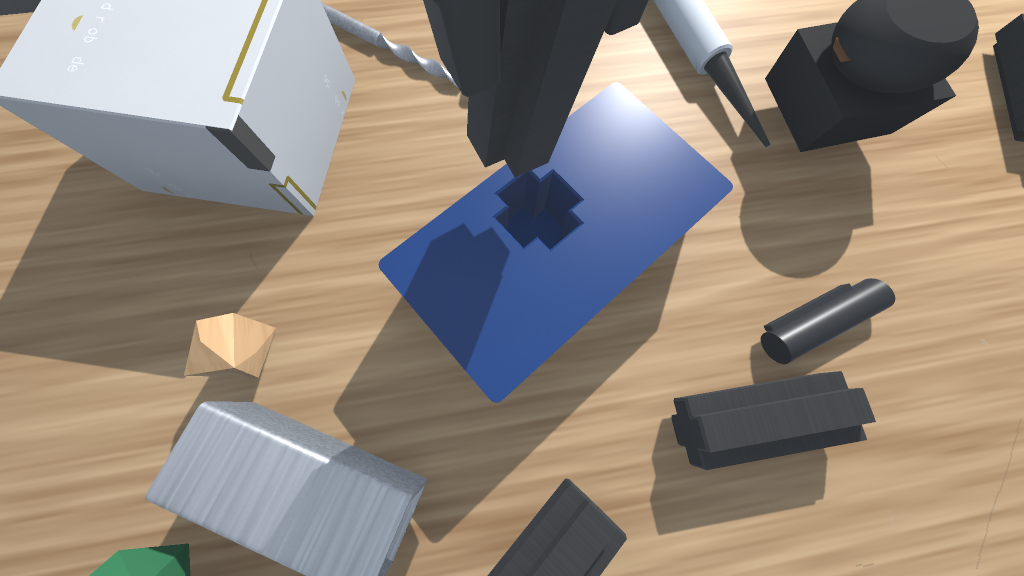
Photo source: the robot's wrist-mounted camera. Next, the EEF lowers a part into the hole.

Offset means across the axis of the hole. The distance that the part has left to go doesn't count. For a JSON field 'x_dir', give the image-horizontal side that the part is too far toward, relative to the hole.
left
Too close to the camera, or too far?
Too far.
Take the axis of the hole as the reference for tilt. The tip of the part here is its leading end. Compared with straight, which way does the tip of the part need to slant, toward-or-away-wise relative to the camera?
Toward the camera
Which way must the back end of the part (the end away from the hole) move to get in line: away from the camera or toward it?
Away from the camera
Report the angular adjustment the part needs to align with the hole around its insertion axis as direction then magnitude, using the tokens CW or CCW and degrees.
CCW 12.6
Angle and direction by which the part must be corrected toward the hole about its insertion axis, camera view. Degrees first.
12.6° counterclockwise
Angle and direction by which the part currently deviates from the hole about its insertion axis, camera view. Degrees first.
12.6° clockwise
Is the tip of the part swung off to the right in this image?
No.
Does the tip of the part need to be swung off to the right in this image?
Yes.
